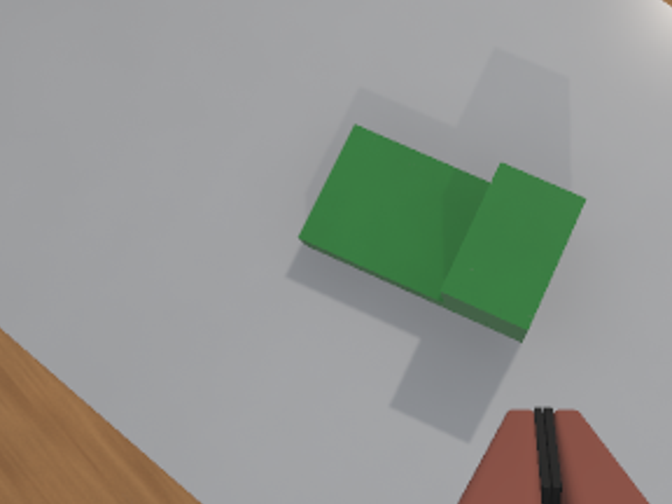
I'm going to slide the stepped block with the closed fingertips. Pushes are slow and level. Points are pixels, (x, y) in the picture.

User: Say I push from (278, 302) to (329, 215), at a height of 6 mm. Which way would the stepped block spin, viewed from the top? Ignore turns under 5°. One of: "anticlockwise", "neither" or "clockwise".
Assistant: clockwise
